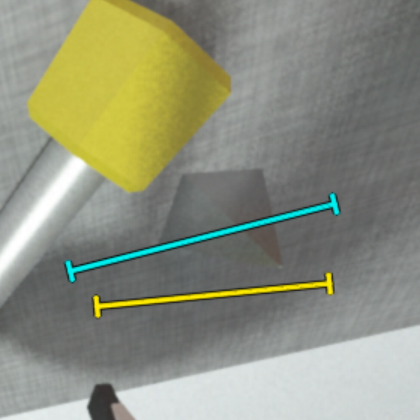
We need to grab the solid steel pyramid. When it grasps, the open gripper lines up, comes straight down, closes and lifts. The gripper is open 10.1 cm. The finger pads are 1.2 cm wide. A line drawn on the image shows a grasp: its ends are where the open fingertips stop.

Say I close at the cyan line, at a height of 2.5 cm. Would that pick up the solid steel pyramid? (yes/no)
yes
